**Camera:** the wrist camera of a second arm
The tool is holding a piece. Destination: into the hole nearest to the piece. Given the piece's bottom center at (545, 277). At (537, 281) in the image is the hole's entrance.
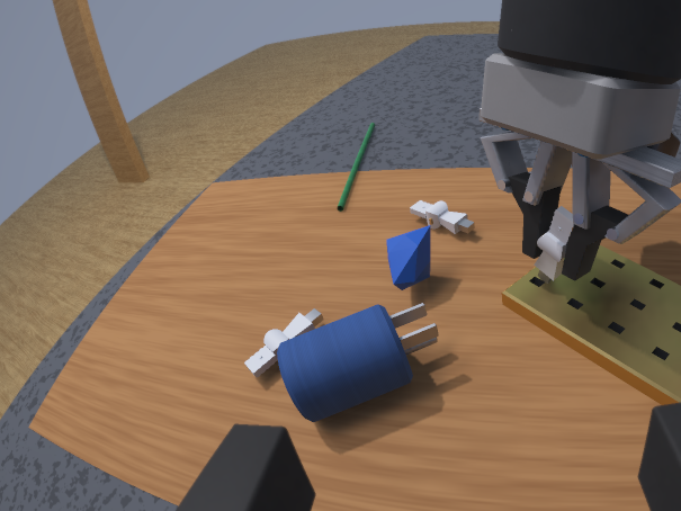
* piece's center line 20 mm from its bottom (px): (554, 251)
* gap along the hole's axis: 1.0 mm
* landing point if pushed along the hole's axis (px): (545, 279)
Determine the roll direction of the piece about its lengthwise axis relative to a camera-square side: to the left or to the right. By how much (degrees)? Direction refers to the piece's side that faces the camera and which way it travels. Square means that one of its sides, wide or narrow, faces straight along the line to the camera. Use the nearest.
Hard to tell from this view: probably between 47° left and 17° left. A closer look or another angle would help.
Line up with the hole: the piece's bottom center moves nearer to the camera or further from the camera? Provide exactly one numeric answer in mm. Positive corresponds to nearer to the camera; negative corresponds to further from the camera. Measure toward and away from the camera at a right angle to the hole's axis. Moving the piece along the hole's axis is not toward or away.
1.7
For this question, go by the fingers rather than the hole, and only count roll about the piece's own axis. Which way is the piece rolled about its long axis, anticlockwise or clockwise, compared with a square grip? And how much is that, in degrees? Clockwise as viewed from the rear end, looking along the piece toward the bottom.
Hard to tell from this view: probably between 20° clockwise and 10° anticlockwise. I'd look again from closer, or from another side.
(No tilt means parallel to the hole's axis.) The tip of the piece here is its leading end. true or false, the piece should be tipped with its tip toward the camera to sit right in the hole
true
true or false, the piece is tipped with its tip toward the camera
false
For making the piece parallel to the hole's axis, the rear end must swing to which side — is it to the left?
yes
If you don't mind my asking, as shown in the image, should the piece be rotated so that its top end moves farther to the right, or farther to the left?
Its top end should move 11° farther to the left.
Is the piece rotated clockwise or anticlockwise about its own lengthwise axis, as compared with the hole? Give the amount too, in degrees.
Can't tell exactly from this view: somewhere between 7° clockwise and 22° anticlockwise. I'd look again from closer, or from another side.
